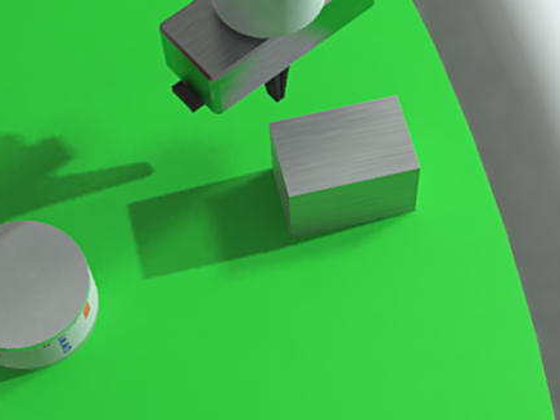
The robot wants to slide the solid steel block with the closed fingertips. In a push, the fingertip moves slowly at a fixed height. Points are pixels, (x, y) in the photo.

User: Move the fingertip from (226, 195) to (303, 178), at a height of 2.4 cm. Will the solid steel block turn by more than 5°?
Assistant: No.
